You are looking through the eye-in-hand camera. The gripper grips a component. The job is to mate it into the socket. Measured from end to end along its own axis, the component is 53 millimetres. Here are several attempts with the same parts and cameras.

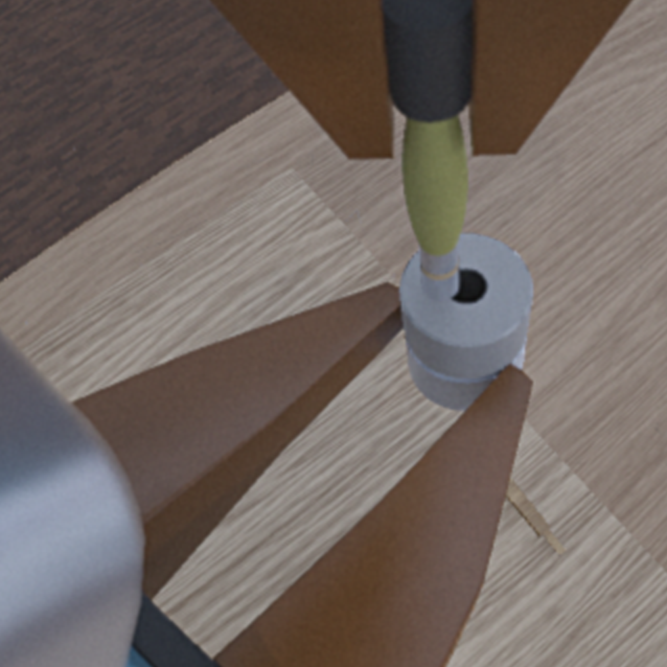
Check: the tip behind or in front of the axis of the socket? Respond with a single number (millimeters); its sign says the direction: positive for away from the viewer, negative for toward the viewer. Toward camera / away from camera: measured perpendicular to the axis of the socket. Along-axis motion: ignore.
-0.1
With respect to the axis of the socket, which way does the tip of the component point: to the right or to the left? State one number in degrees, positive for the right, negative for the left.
0
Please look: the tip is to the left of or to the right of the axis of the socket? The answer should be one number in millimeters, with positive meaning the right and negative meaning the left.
-3.7
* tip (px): (440, 285)
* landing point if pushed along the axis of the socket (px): (440, 286)

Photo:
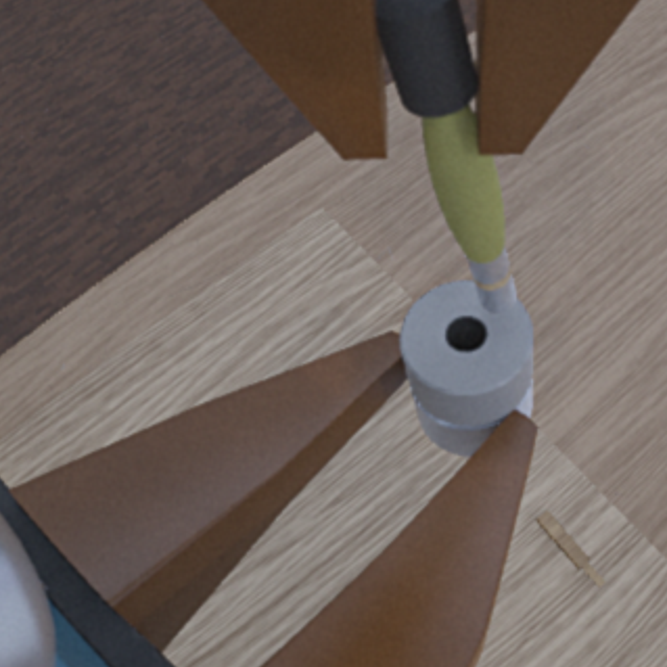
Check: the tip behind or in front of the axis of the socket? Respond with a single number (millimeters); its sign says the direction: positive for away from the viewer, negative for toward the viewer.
3.2
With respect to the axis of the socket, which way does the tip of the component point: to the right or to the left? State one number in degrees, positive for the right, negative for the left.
7
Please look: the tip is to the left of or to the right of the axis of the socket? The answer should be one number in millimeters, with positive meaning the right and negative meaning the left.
4.9
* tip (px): (498, 298)
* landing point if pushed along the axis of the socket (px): (499, 312)

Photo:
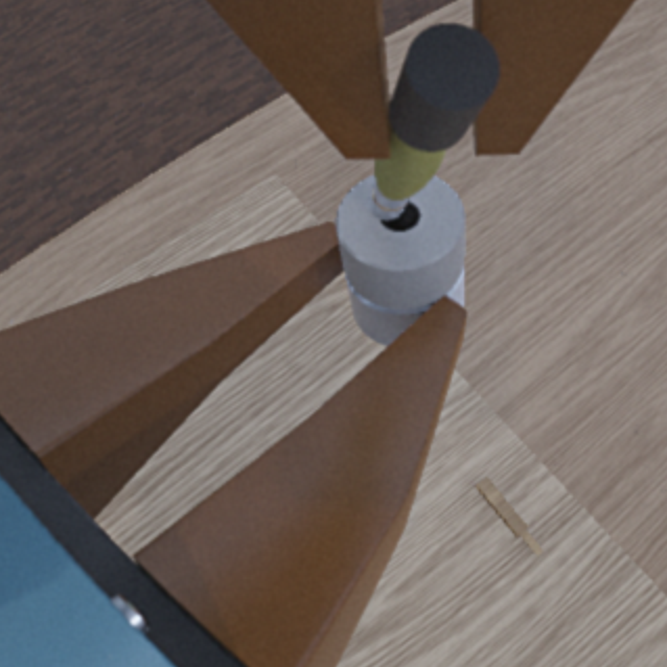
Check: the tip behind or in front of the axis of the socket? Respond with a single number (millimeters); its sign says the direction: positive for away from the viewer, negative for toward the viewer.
1.5
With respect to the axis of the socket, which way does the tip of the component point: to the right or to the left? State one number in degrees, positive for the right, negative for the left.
-8
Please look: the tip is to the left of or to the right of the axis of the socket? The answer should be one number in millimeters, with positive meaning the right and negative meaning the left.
-1.9
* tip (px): (385, 203)
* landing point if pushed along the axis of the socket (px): (386, 209)
